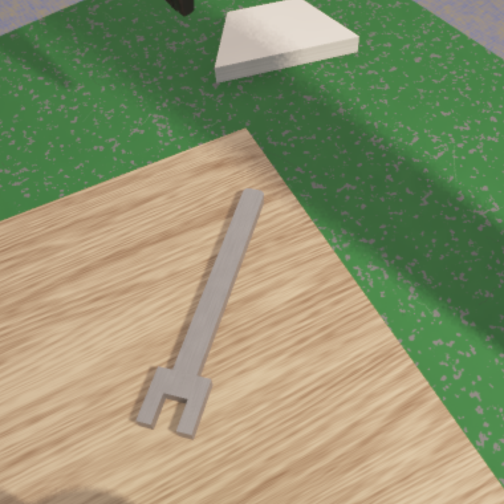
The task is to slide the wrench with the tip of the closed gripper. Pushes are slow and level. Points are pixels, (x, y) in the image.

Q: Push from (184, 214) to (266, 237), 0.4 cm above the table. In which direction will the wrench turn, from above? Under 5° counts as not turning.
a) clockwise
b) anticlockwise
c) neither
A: a
